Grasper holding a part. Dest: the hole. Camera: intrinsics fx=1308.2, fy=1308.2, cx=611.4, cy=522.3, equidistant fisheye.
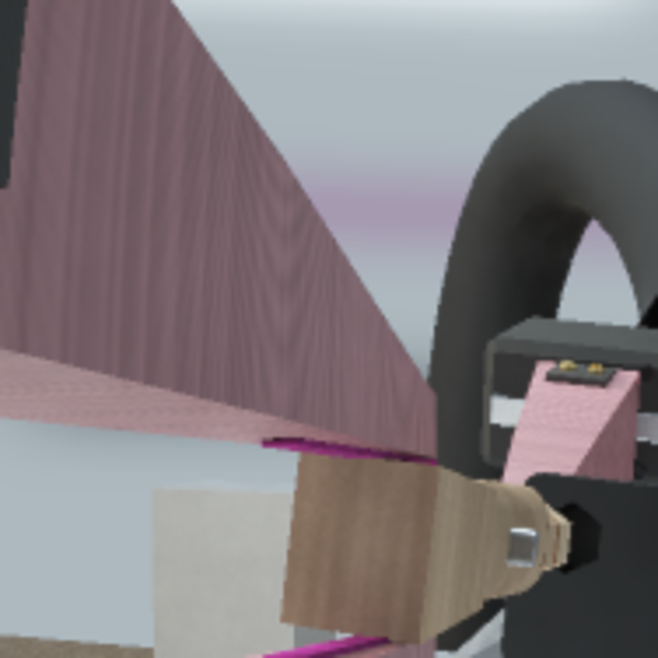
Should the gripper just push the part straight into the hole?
Yes. It's lined up and straight, so push it straight in.

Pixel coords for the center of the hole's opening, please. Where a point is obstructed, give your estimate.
(568, 538)

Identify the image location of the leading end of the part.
(537, 538)

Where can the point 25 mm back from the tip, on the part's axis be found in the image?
(498, 540)

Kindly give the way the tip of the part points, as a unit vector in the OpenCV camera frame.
[0.18, 0.00, 0.98]

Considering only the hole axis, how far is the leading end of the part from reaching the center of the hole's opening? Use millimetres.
Can't tell exactly when looking along the axis: probably 16 to 42 mm. A look from the side would settle it.

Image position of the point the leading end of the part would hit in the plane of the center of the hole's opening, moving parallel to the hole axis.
(569, 537)

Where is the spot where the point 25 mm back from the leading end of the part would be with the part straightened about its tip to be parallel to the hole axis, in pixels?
(498, 540)

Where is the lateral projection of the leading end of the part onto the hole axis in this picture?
(537, 539)
